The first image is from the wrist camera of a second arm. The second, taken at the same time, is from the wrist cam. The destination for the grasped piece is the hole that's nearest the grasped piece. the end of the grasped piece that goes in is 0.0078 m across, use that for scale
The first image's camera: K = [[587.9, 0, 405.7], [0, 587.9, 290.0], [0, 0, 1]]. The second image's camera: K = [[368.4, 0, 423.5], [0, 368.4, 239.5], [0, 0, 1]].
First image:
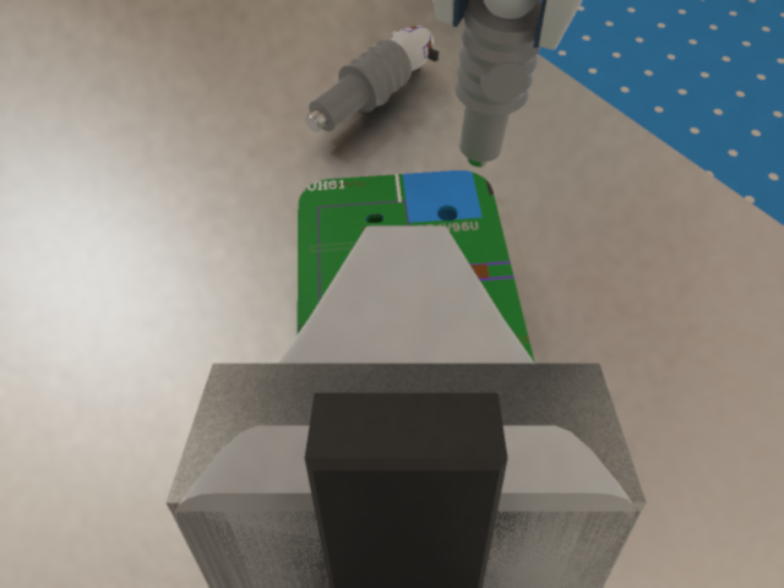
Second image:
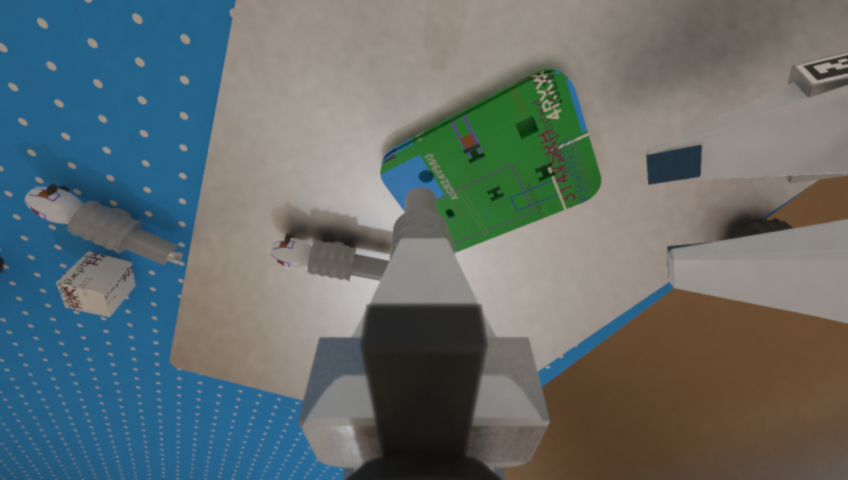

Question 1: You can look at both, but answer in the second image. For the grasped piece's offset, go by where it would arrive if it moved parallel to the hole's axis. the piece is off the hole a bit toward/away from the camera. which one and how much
toward, 8.5 mm

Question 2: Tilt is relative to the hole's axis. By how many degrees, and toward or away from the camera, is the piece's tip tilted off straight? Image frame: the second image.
2 degrees, away from the camera.

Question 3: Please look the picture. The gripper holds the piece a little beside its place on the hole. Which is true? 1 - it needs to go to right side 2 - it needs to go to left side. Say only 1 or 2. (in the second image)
1

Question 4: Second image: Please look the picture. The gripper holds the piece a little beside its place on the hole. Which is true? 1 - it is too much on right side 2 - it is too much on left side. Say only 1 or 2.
2
